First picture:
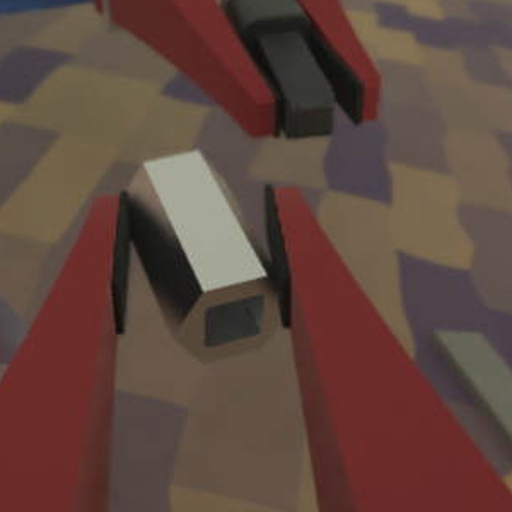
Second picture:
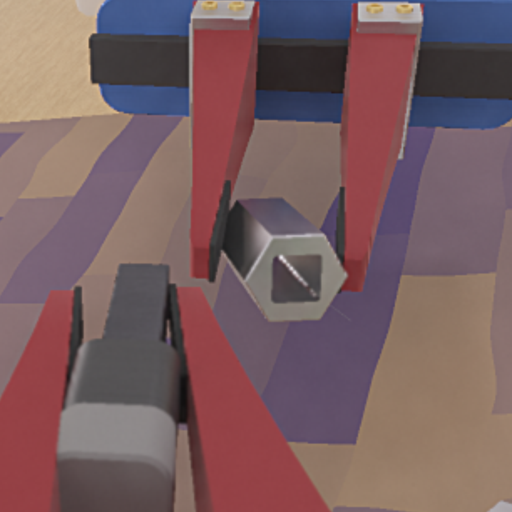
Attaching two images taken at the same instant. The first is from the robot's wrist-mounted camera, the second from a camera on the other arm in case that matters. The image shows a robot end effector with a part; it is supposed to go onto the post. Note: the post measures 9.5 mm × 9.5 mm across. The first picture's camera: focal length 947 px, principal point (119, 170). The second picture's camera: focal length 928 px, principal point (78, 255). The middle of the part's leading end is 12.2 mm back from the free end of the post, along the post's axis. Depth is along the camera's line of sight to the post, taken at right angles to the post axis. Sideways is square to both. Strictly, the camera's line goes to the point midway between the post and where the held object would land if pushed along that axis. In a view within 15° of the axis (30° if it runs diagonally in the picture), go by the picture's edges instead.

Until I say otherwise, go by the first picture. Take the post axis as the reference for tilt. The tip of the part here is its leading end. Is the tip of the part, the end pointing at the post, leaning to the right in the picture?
No
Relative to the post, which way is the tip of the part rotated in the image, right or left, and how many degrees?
Left, 8.2 degrees
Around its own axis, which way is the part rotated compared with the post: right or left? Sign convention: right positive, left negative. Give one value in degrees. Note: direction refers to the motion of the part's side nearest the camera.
-0.4
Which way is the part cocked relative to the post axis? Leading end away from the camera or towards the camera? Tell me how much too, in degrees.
Towards, 12.2°
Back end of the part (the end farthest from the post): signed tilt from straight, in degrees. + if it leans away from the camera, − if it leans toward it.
12.2°
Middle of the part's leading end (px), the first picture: (171, 192)
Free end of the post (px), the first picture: (312, 121)
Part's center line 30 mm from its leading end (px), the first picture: (229, 312)
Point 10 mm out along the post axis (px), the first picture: (325, 147)
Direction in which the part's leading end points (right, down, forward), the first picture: [-0.27, -0.62, 0.73]
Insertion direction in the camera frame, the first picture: [-0.07, -0.52, 0.85]
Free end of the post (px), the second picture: (145, 281)
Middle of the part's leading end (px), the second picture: (296, 279)
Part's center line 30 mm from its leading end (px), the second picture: (260, 238)
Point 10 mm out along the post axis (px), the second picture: (148, 257)
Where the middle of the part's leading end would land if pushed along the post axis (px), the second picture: (301, 309)
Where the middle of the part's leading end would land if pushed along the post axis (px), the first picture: (163, 158)
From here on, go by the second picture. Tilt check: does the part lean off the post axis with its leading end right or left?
Right
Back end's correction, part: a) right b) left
a
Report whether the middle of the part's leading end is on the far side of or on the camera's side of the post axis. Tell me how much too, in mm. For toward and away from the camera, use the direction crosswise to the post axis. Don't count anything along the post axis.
Far side, 5.6 mm
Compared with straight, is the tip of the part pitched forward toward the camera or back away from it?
The tip is pitched forward toward the camera.
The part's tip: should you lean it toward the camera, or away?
away
